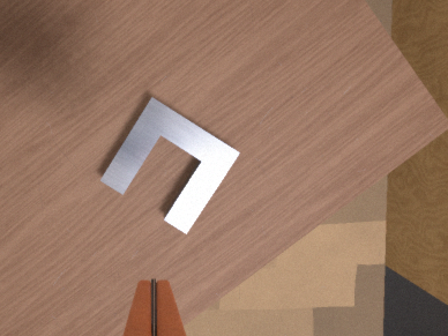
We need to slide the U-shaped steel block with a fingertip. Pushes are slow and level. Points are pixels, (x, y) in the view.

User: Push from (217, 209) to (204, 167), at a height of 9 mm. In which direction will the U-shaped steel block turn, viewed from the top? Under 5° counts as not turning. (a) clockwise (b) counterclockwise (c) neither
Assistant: b
